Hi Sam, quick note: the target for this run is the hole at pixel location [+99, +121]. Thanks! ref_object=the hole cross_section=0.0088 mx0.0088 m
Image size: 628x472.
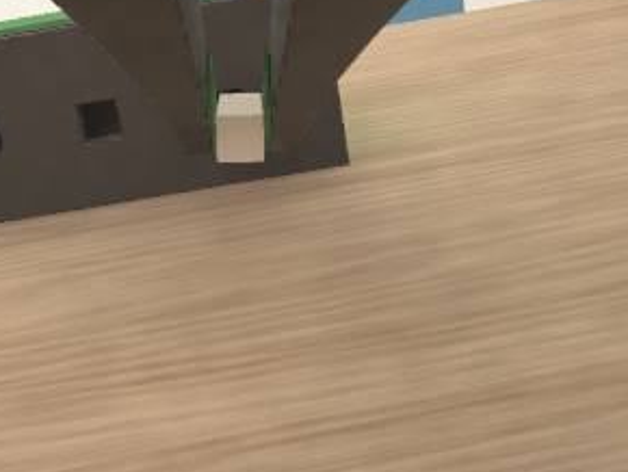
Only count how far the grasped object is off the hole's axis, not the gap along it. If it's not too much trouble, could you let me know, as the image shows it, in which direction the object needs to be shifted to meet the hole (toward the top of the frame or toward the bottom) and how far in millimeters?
Toward the bottom of the frame, 2.9 mm
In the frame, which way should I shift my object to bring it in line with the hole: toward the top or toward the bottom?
bottom
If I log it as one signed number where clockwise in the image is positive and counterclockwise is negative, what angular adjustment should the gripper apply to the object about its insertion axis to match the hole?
-8.0°
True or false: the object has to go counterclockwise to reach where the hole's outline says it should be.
True.
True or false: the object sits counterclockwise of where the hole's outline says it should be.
False.
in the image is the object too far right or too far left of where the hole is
too far right
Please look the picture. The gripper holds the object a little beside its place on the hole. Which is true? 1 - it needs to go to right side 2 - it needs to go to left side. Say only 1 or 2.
2
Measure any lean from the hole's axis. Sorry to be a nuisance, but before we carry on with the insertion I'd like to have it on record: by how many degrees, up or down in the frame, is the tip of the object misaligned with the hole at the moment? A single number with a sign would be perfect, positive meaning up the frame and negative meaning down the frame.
-2.7°
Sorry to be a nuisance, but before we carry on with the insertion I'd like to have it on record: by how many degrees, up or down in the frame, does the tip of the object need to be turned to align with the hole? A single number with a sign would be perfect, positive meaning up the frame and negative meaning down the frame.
+2.7°
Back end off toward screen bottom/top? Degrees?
Toward screen top, 2.7°
